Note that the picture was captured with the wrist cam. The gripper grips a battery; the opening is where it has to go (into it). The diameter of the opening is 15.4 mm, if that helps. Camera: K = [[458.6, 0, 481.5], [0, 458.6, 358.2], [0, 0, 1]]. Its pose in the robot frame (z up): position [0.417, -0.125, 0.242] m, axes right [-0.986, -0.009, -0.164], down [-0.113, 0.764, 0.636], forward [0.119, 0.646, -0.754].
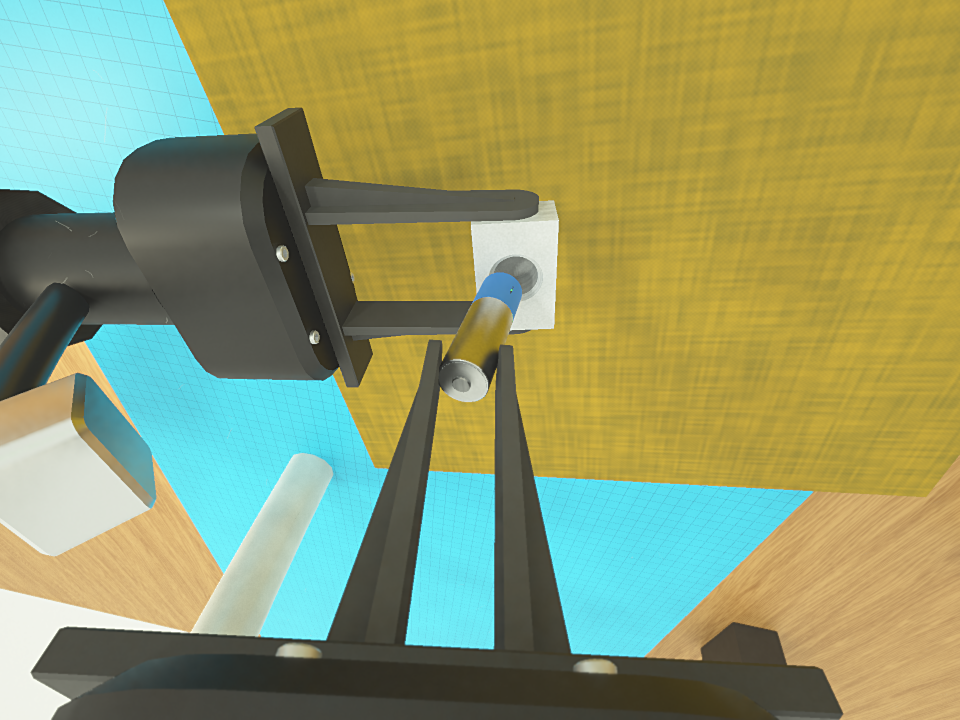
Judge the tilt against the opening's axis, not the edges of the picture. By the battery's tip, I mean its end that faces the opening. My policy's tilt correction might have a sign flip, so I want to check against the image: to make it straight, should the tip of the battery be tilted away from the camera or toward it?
The tip should be tilted toward the camera.

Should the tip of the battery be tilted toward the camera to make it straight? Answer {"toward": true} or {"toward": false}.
{"toward": true}

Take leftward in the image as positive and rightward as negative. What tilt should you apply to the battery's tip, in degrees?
12°

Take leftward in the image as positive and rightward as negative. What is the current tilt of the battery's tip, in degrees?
-12°

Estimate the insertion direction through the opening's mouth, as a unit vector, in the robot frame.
[0.14, 0.00, -0.99]

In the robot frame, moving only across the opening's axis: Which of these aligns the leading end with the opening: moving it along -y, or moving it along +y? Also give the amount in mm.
-y, 3.5 mm

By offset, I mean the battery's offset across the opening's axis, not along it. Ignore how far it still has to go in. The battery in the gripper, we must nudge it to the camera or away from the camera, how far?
To the camera, 3.2 mm.

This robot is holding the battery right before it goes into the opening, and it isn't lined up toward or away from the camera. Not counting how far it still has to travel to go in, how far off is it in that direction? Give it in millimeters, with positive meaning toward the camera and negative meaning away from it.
-3.2 mm

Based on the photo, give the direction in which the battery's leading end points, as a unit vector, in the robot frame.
[-0.08, 0.04, -1.00]

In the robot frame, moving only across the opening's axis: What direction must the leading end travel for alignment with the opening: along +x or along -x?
-x

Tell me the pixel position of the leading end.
(501, 290)

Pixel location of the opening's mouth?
(515, 279)

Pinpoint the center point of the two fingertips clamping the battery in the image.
(470, 355)

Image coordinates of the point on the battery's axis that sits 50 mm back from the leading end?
(462, 382)

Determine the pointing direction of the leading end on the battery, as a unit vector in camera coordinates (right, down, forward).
[0.24, -0.59, 0.77]

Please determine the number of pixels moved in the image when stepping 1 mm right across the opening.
2.9

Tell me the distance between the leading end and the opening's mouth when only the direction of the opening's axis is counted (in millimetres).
2.1 mm

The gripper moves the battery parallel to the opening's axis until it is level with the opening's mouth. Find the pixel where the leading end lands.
(501, 287)

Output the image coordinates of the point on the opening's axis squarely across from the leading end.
(515, 282)

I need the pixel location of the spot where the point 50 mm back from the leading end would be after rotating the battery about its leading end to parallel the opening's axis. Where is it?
(503, 393)
